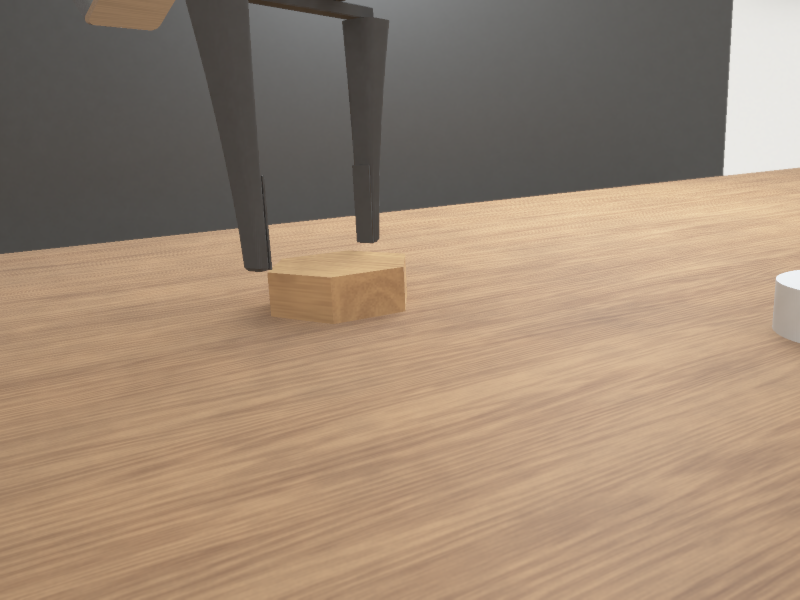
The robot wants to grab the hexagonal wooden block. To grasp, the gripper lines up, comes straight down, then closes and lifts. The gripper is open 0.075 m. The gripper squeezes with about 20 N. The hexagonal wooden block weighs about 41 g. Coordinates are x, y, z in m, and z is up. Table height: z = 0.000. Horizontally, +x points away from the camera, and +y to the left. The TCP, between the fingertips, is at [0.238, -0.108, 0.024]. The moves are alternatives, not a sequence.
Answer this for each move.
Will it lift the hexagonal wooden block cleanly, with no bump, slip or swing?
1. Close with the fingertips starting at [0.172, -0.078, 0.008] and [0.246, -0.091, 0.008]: No
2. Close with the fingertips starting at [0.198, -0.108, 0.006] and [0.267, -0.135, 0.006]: Yes
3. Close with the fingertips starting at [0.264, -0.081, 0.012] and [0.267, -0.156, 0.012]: No
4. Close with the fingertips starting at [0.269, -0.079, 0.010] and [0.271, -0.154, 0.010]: No
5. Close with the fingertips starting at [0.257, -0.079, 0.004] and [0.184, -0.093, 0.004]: No
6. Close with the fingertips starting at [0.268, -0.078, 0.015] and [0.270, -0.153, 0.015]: No
